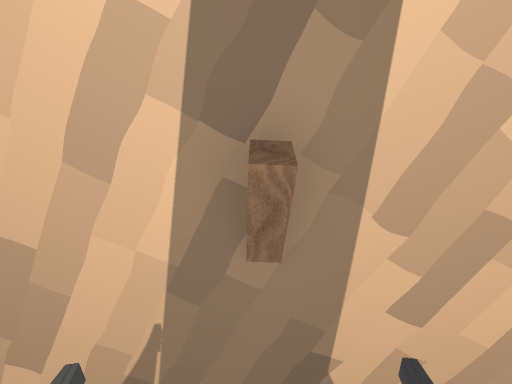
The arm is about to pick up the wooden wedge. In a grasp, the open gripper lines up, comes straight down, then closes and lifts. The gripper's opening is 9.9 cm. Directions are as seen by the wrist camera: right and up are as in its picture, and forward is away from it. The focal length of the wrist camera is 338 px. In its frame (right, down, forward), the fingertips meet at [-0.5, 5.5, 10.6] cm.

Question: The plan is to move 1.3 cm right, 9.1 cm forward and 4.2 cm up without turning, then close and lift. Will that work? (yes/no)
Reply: no

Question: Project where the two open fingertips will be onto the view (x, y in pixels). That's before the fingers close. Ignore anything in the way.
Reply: [185, 217] and [355, 212]

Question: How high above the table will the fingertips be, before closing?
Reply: 3.1 cm
